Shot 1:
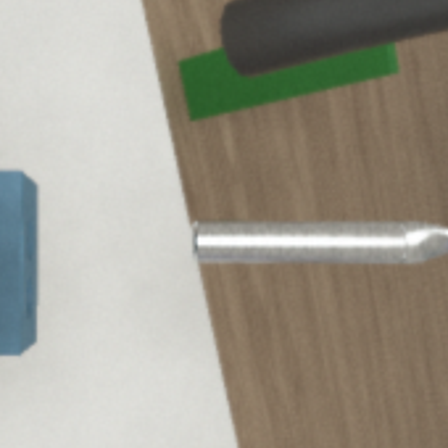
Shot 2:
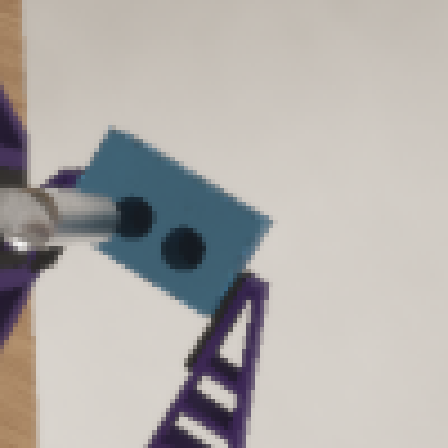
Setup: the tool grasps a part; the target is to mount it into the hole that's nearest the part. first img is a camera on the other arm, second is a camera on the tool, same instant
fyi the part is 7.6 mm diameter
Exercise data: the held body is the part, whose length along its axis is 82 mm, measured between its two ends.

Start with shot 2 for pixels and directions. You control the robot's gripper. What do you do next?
It's lined up and straight, so push it straight in.
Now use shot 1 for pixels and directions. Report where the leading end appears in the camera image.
(191, 241)
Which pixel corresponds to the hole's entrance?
(30, 240)
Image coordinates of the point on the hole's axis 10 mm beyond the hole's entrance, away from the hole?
(84, 240)
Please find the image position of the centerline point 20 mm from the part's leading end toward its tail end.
(304, 242)
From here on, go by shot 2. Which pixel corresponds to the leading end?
(95, 218)
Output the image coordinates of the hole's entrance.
(132, 218)
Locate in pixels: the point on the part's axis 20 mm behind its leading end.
(62, 218)
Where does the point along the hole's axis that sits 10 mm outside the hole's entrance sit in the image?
(121, 218)
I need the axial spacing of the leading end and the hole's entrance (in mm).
29 mm
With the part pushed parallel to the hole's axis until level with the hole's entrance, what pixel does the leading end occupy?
(132, 218)
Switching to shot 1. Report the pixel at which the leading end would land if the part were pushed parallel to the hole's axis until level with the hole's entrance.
(30, 240)
